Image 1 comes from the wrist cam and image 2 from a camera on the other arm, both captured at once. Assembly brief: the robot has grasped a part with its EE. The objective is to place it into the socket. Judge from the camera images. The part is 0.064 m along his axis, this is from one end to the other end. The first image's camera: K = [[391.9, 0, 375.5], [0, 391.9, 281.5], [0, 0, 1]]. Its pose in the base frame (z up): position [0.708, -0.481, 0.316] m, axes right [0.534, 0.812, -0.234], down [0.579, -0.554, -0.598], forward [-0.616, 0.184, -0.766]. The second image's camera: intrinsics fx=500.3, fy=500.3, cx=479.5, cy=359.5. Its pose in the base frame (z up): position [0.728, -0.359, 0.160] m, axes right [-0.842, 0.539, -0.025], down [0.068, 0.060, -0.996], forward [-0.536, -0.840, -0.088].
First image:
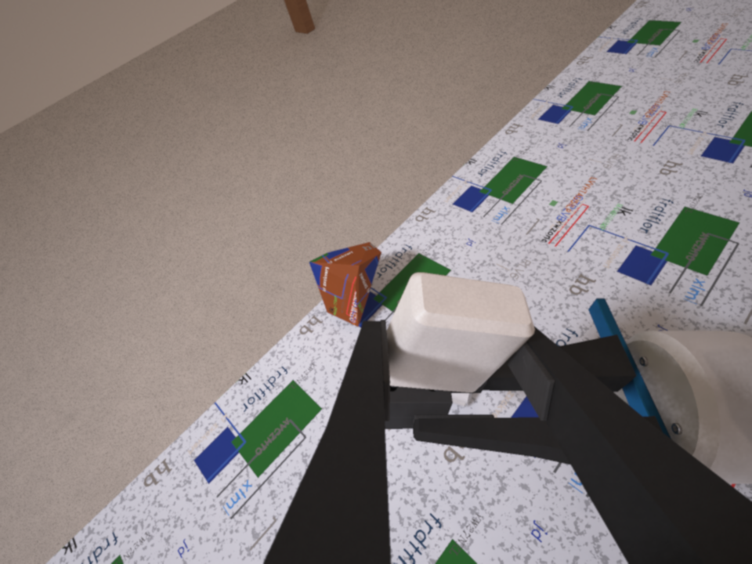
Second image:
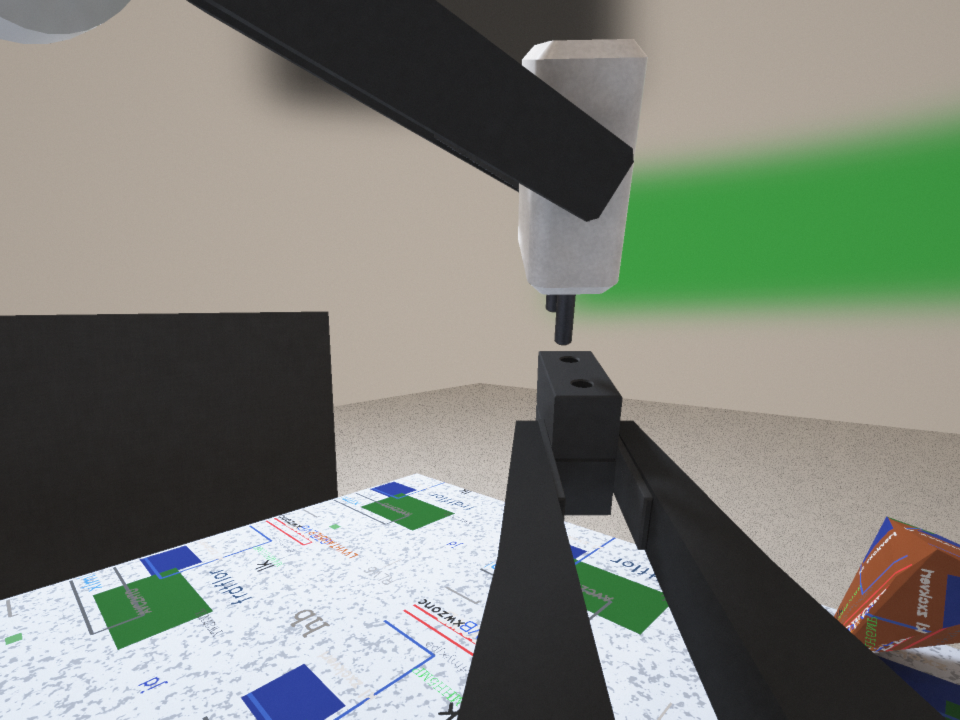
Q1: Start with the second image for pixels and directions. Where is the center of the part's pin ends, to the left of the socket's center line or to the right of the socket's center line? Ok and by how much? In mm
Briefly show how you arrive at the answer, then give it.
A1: Leading end at x=557, y=325, socket at x=575, y=370
Gap along the axis ≈ 12.9 mm
Pushed straight in, it lands at x=555, y=370
Its miss has a component of 20.1 px to the left
Scale that way ≈ 3.69 px/mm
Offset = 20.1 / 3.69 = 5.4 mm
So: left, 5.4 mm
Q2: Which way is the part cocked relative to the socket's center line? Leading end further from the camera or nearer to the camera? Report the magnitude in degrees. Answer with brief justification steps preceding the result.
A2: If it were straight, the part would be seen about 75° from end-on
It's seen about 63° from end-on
Its tail end leans 75 - 63 = 12° nearer to the camera, so its leading end points further from the camera
So: further, 12 deg
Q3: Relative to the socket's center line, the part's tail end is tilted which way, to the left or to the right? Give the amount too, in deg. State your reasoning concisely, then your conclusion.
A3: Leading end at x=557, y=325
50 mm back along its center line: x=572, y=117
If it were straight, that would be at x=568, y=118
The difference has a component of 4.5 px to the right
At about 4.51 px/mm, that's 4.5 / 4.51 = 1.0 mm
Its tail end leans asin(1.0 / 50) = 1° that way, so its leading end points to the left
So: right, 1 deg
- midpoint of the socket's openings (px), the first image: x=412, y=385
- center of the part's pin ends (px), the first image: x=414, y=384
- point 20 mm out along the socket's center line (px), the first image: x=416, y=365
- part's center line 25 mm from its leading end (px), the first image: x=434, y=357
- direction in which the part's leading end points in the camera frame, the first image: [-0.21, 0.61, 0.76]
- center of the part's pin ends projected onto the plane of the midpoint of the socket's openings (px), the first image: x=412, y=396
